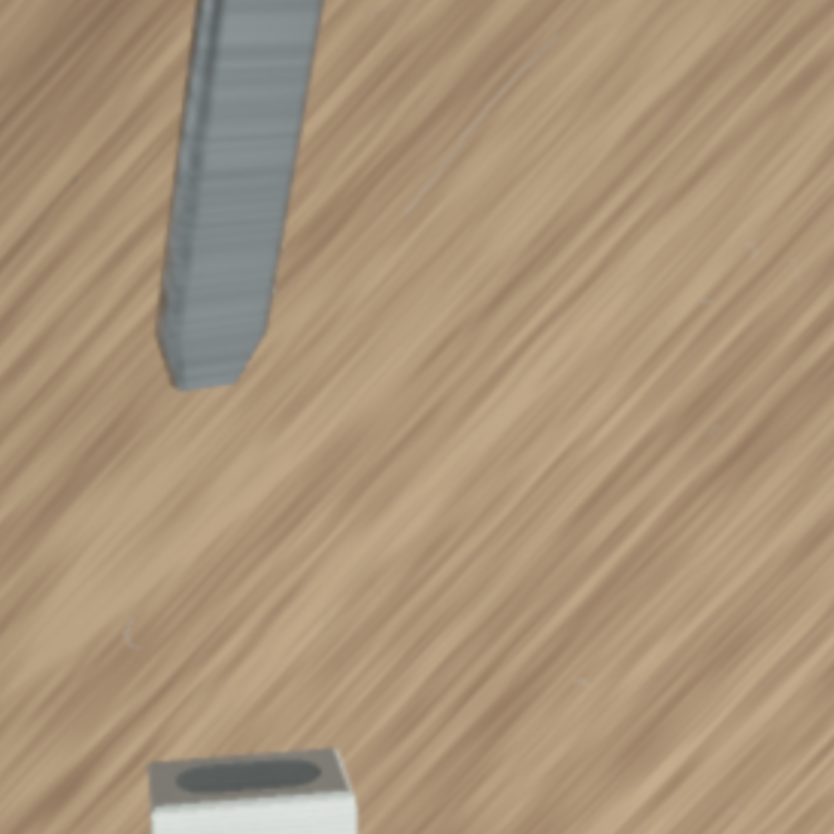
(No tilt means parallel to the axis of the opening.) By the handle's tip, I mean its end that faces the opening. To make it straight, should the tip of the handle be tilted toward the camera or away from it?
The tip should be tilted 19° toward the camera.
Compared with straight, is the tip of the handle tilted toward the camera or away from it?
The tip is tilted 19° away from the camera.
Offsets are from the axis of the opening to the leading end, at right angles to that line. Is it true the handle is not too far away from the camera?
No
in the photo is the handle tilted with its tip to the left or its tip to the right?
left
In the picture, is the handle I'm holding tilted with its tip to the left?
Yes
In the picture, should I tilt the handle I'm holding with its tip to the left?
No
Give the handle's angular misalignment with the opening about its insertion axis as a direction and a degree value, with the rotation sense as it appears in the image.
anticlockwise 25 deg
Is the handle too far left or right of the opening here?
left
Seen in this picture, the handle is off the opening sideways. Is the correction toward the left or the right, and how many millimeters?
Toward the right, 1.7 mm
